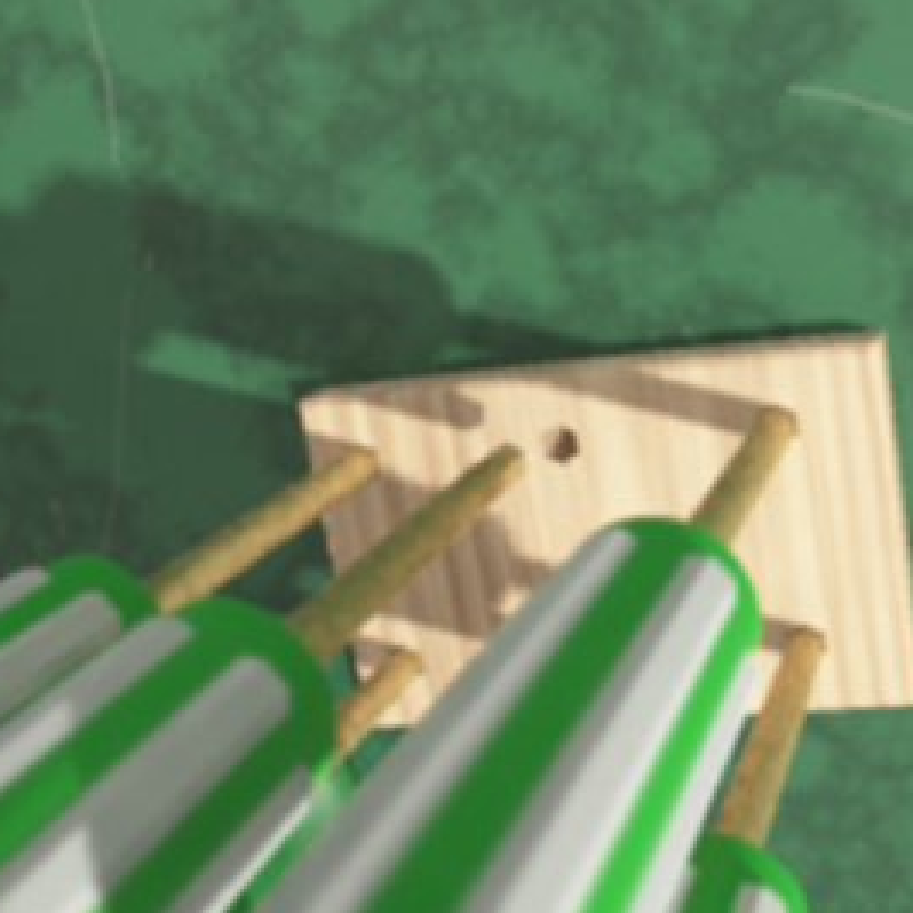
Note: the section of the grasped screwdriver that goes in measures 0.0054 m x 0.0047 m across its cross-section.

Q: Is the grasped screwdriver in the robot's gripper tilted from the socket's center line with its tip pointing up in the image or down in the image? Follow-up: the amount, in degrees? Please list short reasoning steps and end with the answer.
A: Tip at (509, 460)
50 mm back along its center line: (351, 600)
If it were straight, that would be at (342, 600)
The difference has a component of 1.3 px up in the image
At about 9.65 px/mm, that's 1.3 / 9.65 = 0.1 mm
Its back end leans asin(0.1 / 50) = 0° that way
=> 0°
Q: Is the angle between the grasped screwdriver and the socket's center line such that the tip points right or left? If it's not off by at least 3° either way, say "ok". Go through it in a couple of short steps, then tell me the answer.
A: Tip at (509, 460)
50 mm back along its center line: (351, 600)
If it were straight, that would be at (342, 600)
The difference has a component of 9.3 px right
At about 9.09 px/mm, that's 9.3 / 9.09 = 1.0 mm
Its back end leans asin(1.0 / 50) = 1° that way, so its tip points left
=> ok
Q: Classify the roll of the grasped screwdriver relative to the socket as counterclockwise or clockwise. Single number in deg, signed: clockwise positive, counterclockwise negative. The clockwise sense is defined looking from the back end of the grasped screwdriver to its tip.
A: 7
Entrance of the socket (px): (559, 444)
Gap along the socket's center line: 14.4 mm
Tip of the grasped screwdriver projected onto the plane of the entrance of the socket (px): (543, 432)
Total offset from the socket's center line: 2.8 mm
